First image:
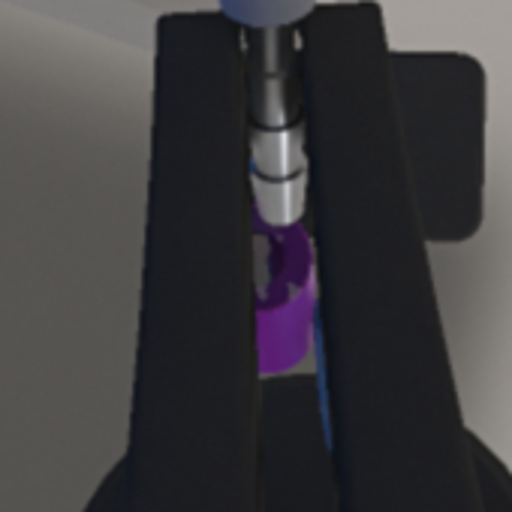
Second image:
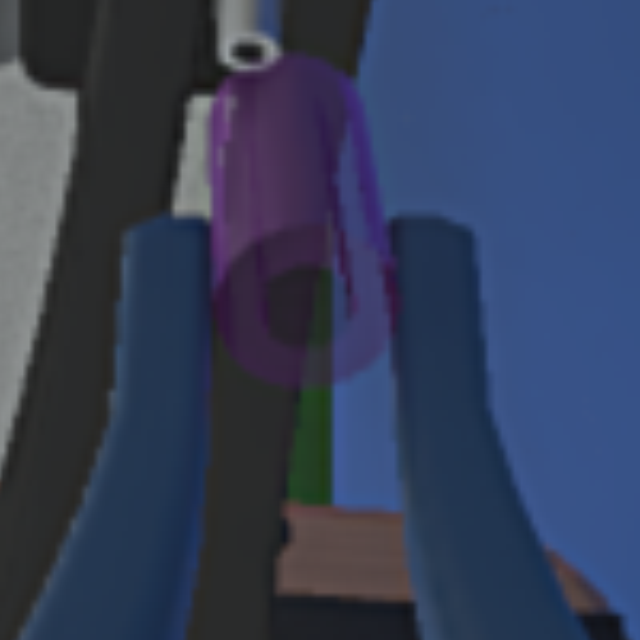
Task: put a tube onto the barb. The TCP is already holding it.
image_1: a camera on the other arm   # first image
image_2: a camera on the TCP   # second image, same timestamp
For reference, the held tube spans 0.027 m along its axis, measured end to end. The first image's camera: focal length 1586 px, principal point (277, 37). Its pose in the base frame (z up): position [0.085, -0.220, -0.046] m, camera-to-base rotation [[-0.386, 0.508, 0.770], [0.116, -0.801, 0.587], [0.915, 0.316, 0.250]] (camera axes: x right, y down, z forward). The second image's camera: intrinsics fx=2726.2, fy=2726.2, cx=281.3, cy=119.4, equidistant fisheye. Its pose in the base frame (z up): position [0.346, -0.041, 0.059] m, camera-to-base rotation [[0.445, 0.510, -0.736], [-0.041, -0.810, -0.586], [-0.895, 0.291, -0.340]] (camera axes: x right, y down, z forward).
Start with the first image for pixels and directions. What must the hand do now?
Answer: Tilt the tube's rear end 29° to the near side, pivoting on its leading end. Shift the tube 2.6 mm right and 0.8 mm to the near side. Then slide it straight on.
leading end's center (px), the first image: (255, 257)
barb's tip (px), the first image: (280, 209)
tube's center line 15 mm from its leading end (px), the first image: (262, 297)
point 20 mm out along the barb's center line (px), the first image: (289, 355)
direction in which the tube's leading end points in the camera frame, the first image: [-0.04, -0.40, -0.92]
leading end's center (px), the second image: (287, 126)
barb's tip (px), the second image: (248, 52)
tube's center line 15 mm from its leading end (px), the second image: (297, 221)
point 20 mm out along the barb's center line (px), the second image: (244, 290)
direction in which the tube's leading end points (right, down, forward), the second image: [-0.04, -0.39, 0.92]
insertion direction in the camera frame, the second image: [0.01, -0.78, 0.62]
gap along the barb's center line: 6.8 mm
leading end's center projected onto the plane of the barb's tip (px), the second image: (287, 48)
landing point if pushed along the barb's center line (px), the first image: (251, 205)
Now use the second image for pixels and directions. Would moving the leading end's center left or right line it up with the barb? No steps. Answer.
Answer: left
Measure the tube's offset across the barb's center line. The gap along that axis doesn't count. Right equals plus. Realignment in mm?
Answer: -2.7 mm
